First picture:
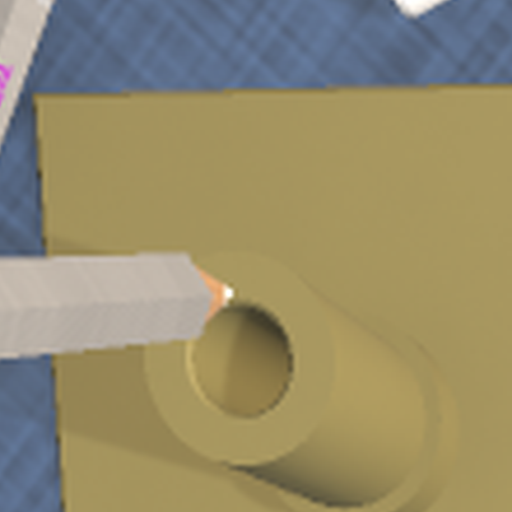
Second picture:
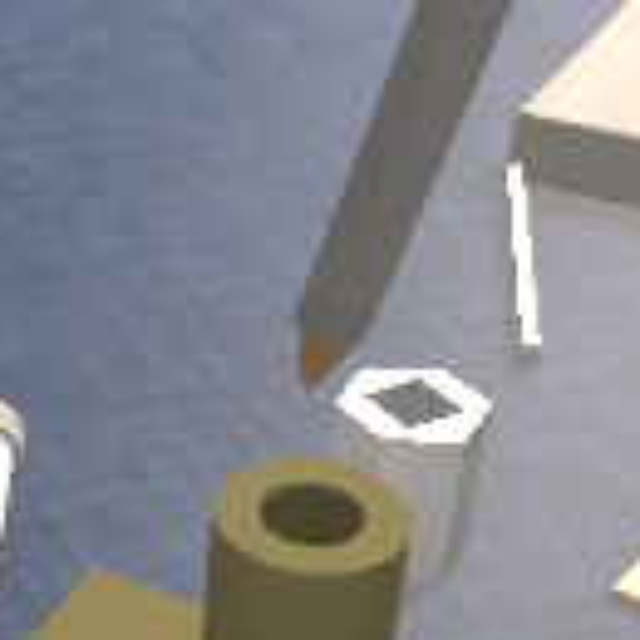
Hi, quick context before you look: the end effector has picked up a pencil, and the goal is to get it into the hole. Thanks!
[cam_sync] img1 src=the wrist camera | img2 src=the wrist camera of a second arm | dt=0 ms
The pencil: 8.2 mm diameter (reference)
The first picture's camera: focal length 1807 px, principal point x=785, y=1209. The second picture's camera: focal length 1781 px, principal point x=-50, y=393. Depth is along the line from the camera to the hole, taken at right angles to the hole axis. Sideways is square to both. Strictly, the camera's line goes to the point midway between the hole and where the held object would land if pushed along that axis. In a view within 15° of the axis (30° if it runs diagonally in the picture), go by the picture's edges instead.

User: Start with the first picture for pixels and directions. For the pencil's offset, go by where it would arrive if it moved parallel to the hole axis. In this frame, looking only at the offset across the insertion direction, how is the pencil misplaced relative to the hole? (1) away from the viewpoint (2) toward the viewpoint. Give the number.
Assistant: 2
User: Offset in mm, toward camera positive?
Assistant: 1.6 mm
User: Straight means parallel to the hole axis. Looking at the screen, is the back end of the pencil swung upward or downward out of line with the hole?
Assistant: downward
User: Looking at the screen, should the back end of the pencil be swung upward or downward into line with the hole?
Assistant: upward
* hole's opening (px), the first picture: x=239, y=359
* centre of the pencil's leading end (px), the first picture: x=228, y=292
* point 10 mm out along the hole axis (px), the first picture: x=199, y=336
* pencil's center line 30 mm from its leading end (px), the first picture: x=58, y=304
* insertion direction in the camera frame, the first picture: [0.11, -0.23, 0.97]
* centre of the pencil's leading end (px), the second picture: x=301, y=396
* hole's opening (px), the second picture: x=311, y=513
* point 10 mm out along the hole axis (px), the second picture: x=319, y=435
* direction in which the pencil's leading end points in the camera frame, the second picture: [-0.15, 0.69, 0.70]
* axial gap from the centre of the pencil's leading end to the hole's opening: 11.4 mm
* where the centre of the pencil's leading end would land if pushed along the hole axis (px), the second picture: x=292, y=485
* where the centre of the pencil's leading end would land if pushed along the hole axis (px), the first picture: x=272, y=321
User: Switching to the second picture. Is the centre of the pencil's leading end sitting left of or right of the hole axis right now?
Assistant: left
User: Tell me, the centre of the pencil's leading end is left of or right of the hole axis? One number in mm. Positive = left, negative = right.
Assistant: 2.3
